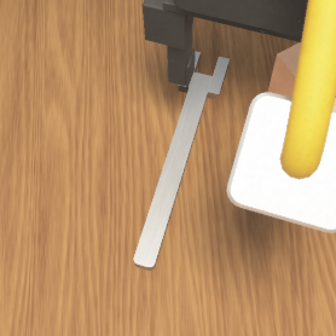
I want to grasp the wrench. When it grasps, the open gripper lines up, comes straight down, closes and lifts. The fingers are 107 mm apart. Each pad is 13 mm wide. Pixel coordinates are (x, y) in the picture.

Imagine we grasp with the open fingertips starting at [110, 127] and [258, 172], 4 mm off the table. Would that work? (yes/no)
yes
